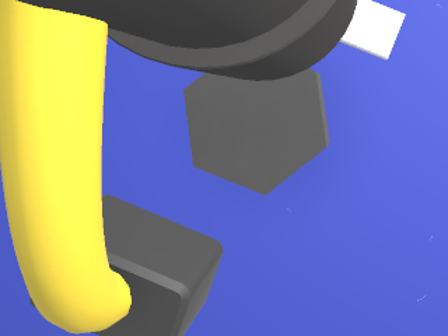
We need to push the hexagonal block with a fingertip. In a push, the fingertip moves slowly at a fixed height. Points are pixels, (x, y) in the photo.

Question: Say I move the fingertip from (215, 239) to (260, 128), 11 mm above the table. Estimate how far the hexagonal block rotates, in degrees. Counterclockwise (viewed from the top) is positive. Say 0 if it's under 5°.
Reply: 0
